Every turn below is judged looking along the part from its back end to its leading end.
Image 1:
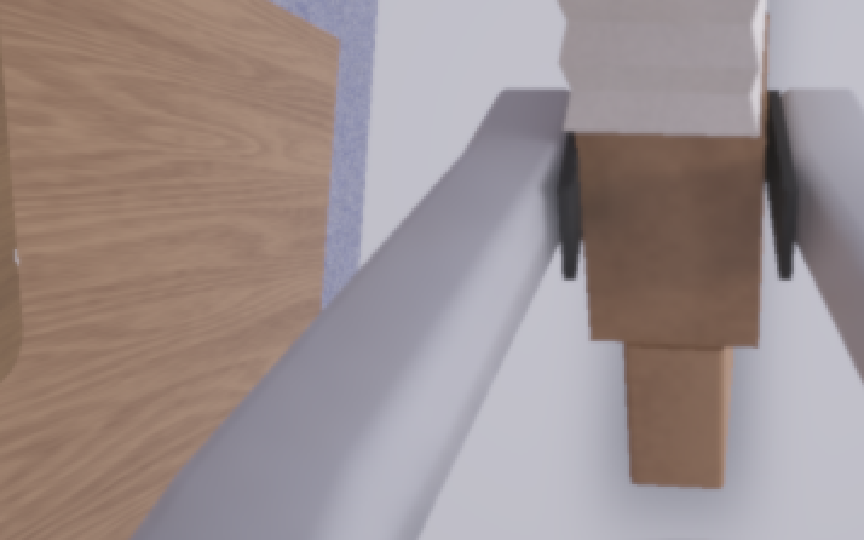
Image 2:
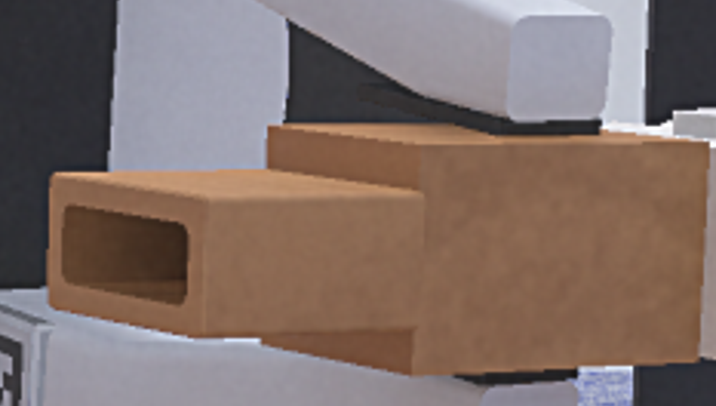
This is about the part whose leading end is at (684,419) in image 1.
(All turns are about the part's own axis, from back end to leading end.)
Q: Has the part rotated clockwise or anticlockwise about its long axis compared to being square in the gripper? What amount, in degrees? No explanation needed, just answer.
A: 5 degrees clockwise
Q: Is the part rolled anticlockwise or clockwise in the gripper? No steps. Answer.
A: clockwise
